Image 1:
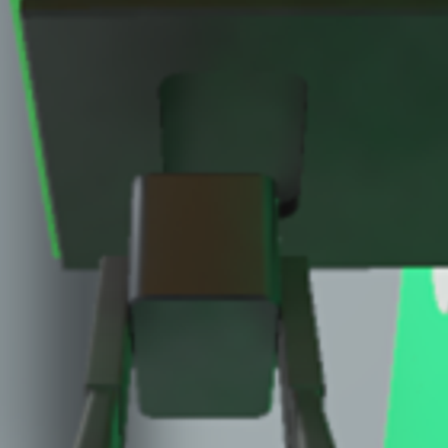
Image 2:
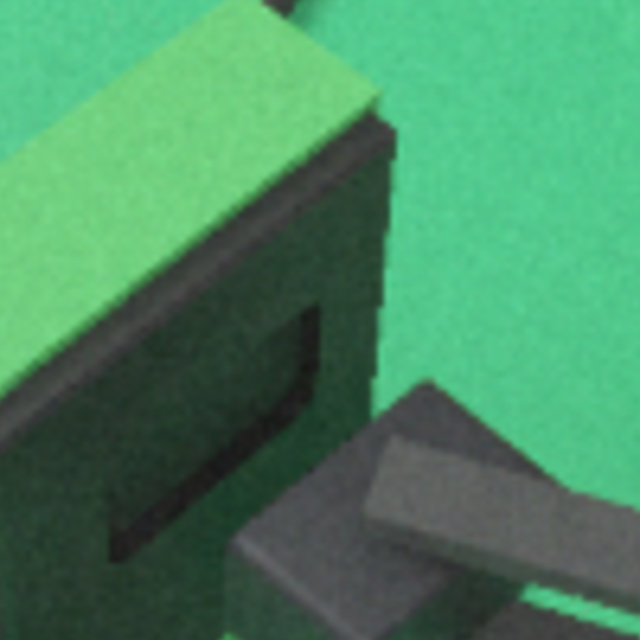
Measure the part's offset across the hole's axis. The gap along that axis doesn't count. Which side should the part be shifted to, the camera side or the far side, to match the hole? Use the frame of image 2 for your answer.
The far side, 4.3 mm.

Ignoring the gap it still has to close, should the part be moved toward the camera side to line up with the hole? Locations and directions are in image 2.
No

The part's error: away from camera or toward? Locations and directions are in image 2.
Toward the camera.

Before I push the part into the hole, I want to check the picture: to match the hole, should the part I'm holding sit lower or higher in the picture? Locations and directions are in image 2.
lower

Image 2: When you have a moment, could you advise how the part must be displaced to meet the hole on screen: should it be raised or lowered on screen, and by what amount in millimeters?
Lowered, 2.2 mm

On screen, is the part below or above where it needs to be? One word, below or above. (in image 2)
above
